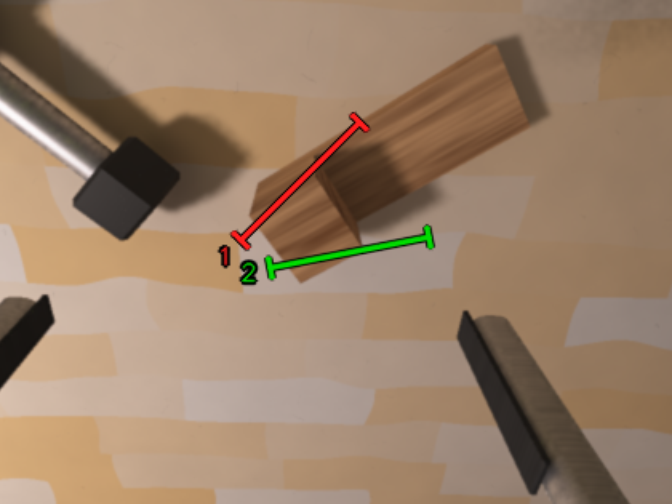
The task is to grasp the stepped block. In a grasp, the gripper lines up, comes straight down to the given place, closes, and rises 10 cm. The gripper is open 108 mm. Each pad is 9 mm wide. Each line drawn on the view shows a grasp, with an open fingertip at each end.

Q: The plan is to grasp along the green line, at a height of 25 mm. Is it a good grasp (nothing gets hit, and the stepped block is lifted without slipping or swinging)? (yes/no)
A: no
